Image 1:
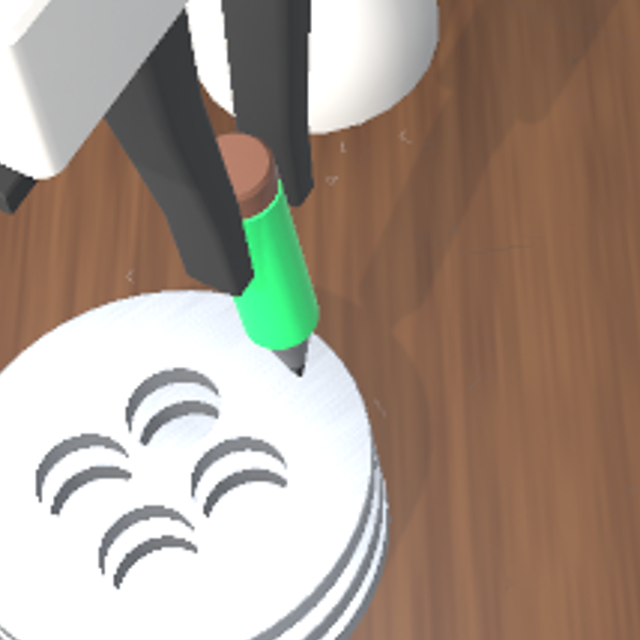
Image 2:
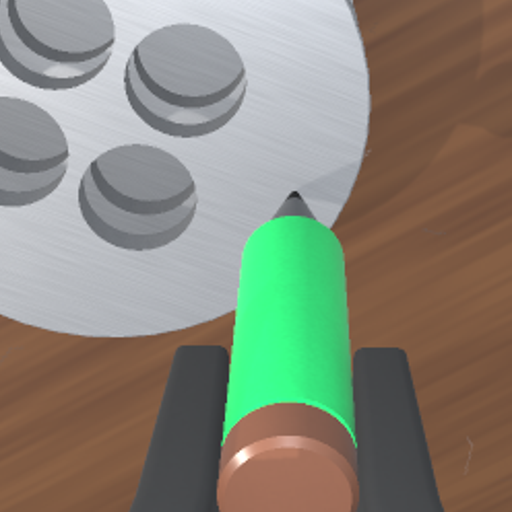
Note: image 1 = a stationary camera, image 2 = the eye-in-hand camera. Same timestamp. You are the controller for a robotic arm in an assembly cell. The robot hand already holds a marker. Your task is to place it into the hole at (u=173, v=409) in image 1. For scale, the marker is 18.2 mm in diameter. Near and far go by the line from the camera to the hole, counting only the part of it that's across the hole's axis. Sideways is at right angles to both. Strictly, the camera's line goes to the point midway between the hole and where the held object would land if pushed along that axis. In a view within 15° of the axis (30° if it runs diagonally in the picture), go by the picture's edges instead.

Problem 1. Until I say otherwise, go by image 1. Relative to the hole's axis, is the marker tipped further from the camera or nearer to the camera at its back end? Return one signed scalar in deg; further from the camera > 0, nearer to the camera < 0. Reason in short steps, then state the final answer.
If it were straight, the marker would be seen about 32° from end-on
It's seen about 31° from end-on
Its back end leans 32 - 31 = 1° nearer to the camera, so its leading end points further from the camera
Answer: -1
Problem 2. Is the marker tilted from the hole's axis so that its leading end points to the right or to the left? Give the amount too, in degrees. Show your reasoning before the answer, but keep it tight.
Leading end at [299, 373]
50 mm back along its center line: [263, 264]
If it were straight, that would be at [267, 259]
The difference has a component of 5.1 px to the left
At about 4.43 px/mm, that's 5.1 / 4.43 = 1.2 mm
Its back end leans asin(1.2 / 50) = 1° that way, so its leading end points to the right
Answer: right, 1 degree
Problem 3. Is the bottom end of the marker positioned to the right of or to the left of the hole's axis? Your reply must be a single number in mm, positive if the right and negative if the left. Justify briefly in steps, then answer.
Leading end at [299, 373], hole at [173, 409]
Gap along the axis ≈ 1.2 mm
Pushed straight in, it lands at [300, 375]
Its miss has a component of 131.3 px to the right
Scale that way ≈ 4.1 px/mm
Offset = 131.3 / 4.1 = 32.0 mm
Answer: 32.0
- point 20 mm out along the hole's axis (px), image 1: [156, 367]
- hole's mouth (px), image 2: [185, 81]
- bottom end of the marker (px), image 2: [294, 195]
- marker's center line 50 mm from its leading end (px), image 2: [291, 331]
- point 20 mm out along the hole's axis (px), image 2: [177, 119]
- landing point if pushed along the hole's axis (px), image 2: [294, 192]
